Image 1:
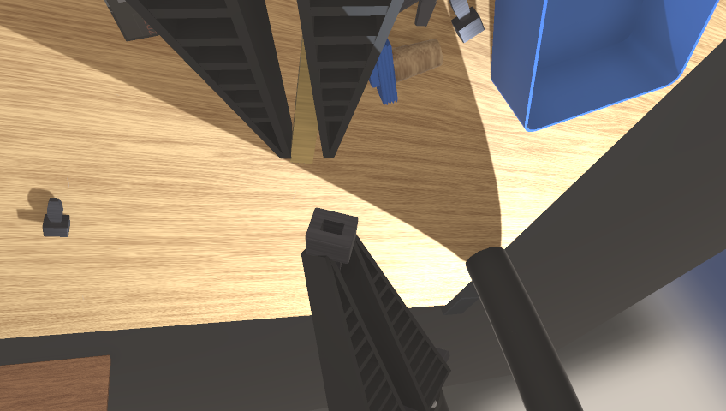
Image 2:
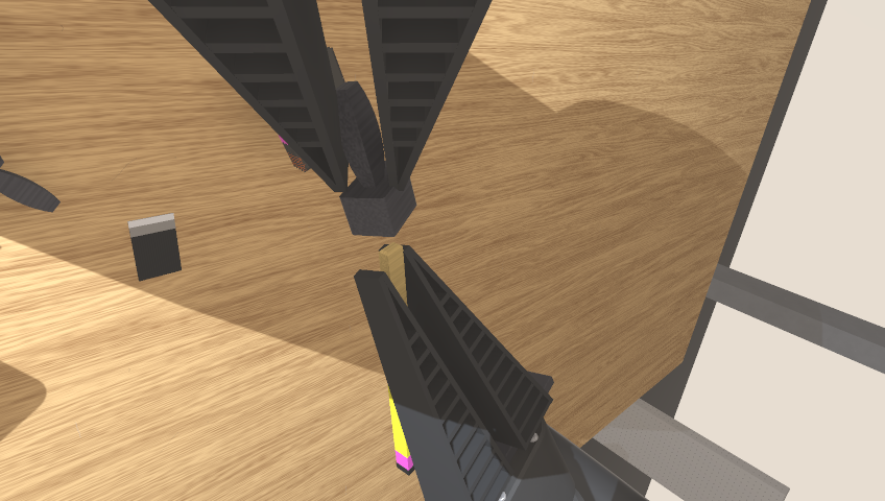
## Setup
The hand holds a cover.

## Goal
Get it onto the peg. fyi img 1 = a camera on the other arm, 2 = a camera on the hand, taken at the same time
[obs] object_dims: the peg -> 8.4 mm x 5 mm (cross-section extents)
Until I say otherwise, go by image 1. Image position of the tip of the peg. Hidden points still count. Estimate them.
[301, 160]
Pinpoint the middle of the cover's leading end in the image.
[332, 227]
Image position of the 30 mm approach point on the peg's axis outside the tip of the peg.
[294, 209]
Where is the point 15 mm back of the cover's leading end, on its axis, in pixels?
[331, 244]
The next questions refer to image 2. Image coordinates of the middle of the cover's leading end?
[385, 219]
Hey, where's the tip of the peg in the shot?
[390, 246]
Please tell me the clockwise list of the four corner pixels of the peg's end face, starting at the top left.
[381, 249], [393, 241], [399, 244], [387, 252]
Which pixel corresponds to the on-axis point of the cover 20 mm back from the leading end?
[369, 164]
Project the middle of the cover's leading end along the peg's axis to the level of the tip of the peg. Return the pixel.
[390, 278]
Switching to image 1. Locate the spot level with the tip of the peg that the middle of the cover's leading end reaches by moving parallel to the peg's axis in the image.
[341, 188]
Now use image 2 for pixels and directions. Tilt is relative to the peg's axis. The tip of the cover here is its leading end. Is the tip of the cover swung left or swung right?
It's swung right.
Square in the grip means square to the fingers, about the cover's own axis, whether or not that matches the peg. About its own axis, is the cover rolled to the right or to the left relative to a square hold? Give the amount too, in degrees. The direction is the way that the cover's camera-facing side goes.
22 degrees left
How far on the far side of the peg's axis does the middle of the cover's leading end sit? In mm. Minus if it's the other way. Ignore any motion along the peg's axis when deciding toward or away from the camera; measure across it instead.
-20.0
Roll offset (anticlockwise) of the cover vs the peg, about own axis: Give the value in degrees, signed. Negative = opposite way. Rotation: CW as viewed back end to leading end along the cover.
17
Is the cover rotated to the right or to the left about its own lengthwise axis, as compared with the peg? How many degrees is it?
17 degrees right
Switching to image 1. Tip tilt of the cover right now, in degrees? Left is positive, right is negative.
+6°
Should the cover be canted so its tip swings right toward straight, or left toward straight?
Right
